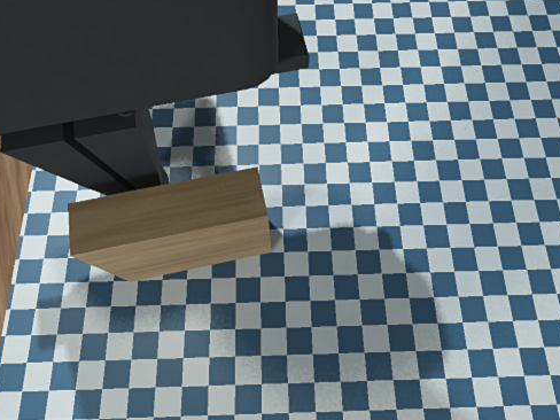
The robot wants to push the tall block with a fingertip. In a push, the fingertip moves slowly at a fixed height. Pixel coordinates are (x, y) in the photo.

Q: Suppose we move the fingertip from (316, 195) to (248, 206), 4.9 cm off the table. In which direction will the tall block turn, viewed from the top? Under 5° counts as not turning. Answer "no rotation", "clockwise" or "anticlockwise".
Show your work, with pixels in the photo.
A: In the photo, it goes mostly left.
The center of mass is at (185, 231). Projected to the push's height, it's at (174, 218).
The push's line passes through the center of mass.
Pushing left, through the center of mass, slides it with almost no turn.
Answer: no rotation
